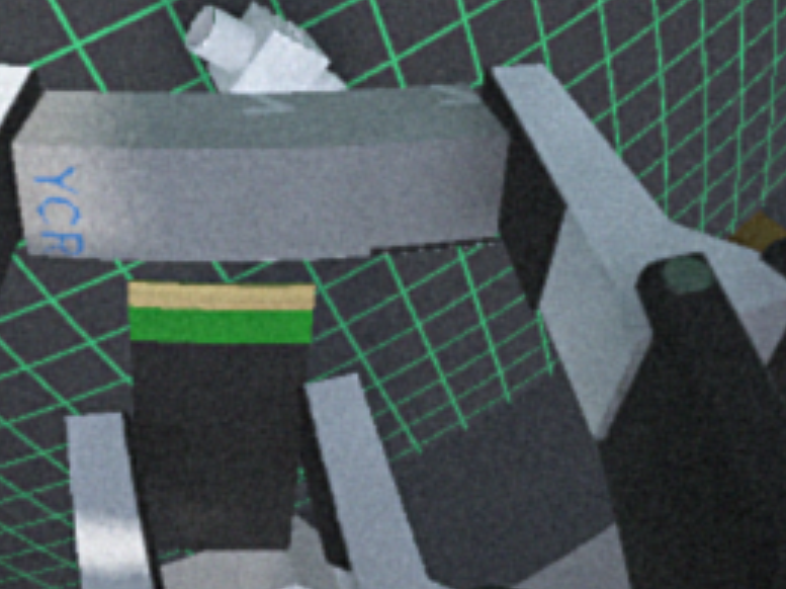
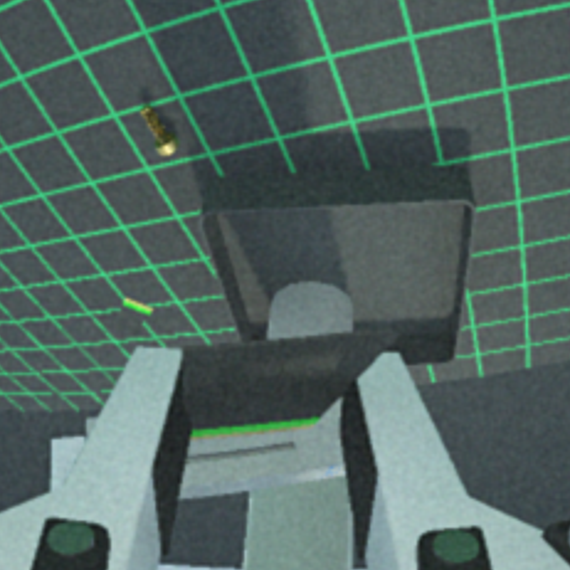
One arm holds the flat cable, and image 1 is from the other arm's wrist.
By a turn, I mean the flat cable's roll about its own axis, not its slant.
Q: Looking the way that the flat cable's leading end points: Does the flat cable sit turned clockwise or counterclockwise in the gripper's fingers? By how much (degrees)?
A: 9° counterclockwise
